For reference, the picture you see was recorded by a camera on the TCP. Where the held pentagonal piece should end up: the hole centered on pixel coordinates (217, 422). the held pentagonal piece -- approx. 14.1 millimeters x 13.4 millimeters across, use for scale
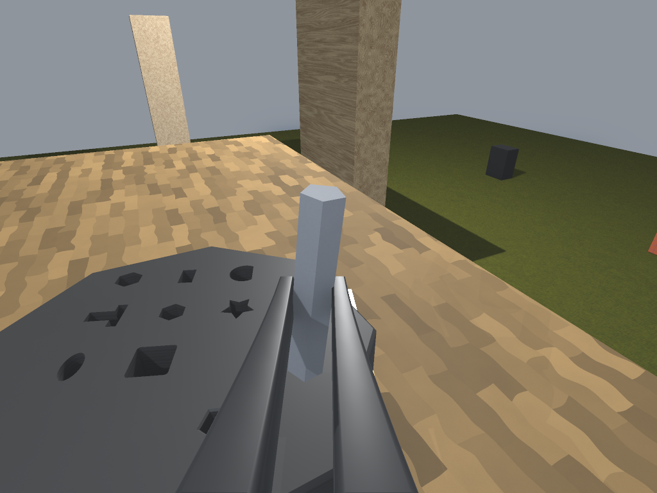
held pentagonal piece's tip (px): [305, 367]
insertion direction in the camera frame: [0.00, 0.88, 0.48]
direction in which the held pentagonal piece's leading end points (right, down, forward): [-0.10, 0.86, 0.49]
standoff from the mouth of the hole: 0.0265 m
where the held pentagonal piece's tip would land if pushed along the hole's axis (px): [307, 410]
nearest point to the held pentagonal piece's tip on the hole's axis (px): [208, 378]
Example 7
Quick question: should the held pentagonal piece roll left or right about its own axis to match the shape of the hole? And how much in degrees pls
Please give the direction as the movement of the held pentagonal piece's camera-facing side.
right, 6°
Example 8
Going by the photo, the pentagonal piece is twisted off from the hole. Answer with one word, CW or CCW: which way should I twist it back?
CCW
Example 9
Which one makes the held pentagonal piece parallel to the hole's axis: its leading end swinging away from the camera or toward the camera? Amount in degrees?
toward, 2°
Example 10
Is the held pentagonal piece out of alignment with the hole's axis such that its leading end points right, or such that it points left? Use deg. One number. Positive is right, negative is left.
-5
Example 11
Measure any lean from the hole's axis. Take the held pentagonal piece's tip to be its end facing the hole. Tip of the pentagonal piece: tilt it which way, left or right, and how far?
5° to the right
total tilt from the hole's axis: 6°
